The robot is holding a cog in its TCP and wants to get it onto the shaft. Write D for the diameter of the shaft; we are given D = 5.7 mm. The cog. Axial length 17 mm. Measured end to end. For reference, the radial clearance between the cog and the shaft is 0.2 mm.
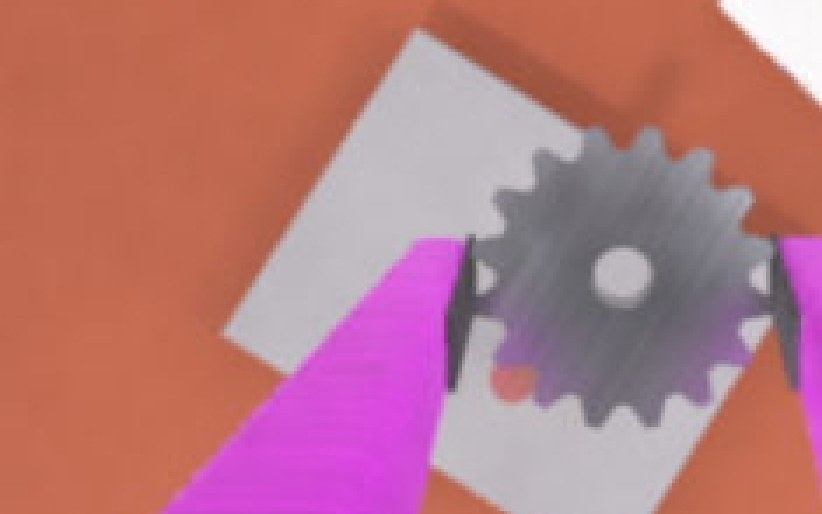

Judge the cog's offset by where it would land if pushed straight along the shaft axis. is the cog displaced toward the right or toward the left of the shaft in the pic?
toward the right
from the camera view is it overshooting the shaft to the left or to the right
to the right
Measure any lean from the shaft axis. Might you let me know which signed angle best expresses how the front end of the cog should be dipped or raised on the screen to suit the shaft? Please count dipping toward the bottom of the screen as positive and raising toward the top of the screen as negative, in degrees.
+3°
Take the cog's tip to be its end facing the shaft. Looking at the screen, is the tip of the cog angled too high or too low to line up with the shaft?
Too high
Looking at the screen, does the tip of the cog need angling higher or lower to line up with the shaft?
Lower
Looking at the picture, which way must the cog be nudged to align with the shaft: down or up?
Down
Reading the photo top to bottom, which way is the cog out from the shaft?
Toward the top
